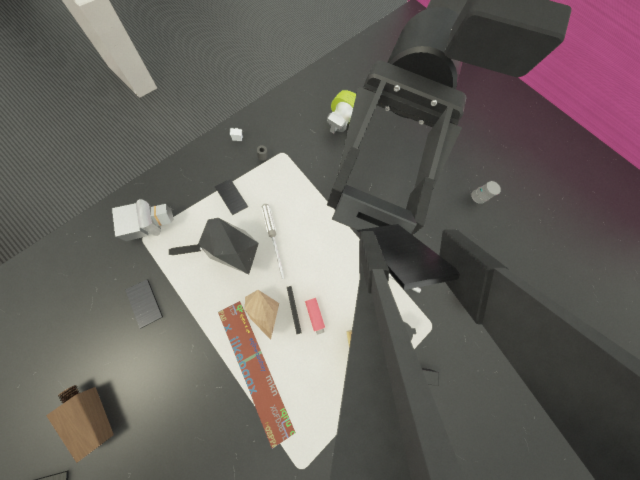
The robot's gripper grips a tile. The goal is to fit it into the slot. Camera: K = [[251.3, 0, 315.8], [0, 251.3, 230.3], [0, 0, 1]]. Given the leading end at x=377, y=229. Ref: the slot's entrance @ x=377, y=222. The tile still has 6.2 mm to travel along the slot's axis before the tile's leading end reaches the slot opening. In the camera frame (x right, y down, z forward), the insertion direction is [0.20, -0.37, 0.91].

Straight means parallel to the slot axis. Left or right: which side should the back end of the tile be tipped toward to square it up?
Left

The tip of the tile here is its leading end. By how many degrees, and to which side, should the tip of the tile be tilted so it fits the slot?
23° to the right

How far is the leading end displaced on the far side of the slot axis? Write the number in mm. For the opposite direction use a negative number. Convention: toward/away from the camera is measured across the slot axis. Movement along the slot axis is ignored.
1.9

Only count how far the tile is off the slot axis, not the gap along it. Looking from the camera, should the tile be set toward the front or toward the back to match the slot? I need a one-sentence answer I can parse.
It should be set toward the front.

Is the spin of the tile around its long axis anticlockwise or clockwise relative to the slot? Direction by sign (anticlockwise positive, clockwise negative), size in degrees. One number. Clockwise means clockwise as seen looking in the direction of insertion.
23

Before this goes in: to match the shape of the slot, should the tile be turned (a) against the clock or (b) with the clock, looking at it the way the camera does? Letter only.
b

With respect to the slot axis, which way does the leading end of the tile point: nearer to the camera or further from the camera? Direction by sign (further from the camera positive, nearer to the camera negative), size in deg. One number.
-7

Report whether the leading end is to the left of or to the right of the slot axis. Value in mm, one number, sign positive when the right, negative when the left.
-0.6

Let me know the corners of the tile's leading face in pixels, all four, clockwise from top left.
x=356, y=229, x=397, y=223, x=397, y=228, x=356, y=234

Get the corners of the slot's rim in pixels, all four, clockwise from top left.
x=358, y=211, x=399, y=228, x=396, y=233, x=356, y=216

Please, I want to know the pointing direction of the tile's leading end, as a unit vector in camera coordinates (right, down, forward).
[-0.22, -0.41, 0.88]

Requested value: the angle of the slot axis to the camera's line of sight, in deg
20 degrees

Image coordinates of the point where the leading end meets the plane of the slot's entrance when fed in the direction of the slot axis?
x=377, y=225
